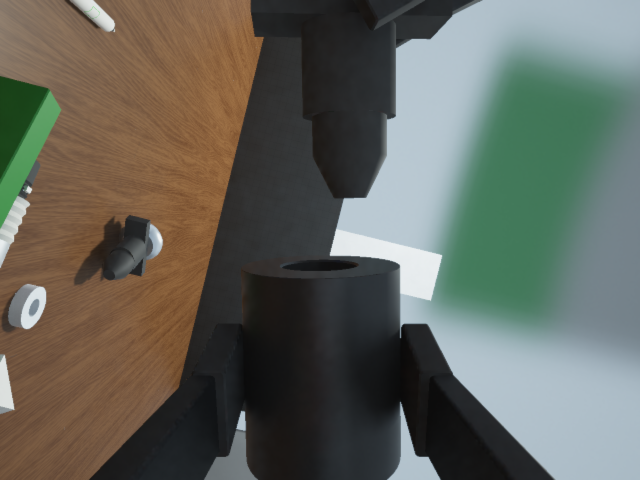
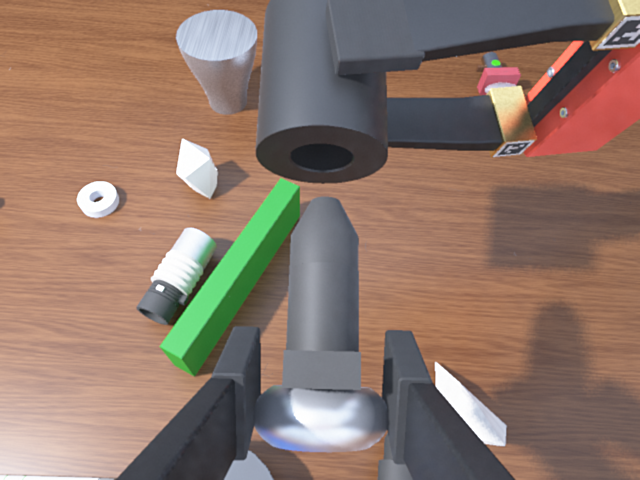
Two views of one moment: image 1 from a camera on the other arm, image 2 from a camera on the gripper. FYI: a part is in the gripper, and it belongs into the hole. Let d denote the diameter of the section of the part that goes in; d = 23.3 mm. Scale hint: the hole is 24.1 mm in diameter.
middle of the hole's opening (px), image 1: (319, 264)
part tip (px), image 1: (350, 198)
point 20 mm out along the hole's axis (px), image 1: (318, 202)
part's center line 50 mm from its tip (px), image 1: (348, 34)
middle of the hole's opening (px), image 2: (321, 158)
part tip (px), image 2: (325, 201)
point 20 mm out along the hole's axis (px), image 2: (320, 208)
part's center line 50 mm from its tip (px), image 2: (322, 348)
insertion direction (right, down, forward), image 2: [0.02, -0.96, 0.29]
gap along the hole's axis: 21 mm
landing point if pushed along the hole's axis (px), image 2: (326, 147)
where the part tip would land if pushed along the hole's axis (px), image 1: (350, 265)
